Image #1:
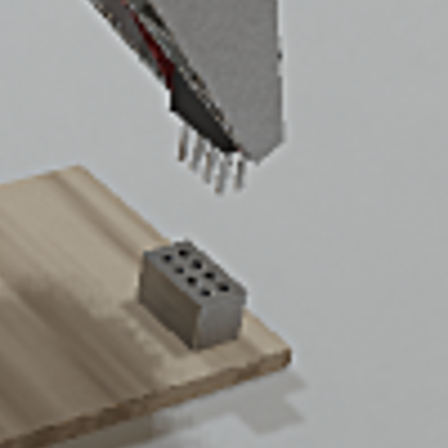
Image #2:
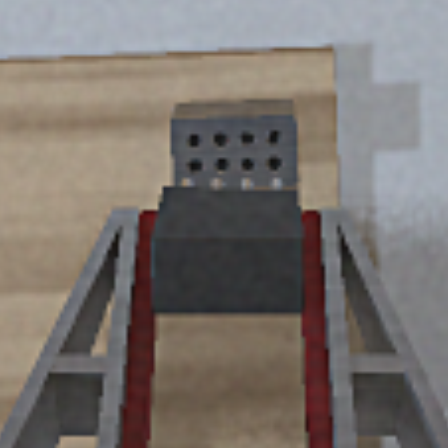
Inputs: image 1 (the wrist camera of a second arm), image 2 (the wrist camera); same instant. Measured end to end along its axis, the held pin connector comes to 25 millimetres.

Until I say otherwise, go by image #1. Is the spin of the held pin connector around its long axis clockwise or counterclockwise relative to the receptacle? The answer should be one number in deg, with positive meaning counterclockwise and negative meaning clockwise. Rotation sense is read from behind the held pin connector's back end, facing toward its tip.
-2.4
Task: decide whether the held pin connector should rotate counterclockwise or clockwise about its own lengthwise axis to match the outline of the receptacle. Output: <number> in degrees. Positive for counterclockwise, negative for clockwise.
2.4
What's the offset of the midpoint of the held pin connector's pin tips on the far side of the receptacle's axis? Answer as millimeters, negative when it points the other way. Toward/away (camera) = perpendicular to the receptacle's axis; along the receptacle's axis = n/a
-0.1
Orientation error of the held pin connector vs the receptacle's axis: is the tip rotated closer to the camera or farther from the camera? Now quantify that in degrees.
0.0 deg
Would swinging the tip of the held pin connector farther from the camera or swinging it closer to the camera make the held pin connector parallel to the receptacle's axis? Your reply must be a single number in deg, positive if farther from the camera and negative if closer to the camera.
0.0
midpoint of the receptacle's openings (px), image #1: [194, 272]
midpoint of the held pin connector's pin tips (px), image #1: [210, 173]
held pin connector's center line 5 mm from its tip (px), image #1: [214, 145]
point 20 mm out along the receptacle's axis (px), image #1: [211, 165]
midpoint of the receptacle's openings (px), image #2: [234, 152]
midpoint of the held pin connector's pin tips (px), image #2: [232, 198]
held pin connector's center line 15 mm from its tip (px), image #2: [229, 243]
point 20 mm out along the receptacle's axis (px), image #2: [231, 201]
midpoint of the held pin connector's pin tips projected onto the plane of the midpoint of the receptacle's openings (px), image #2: [234, 153]
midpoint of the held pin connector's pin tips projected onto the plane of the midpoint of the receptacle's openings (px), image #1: [194, 272]
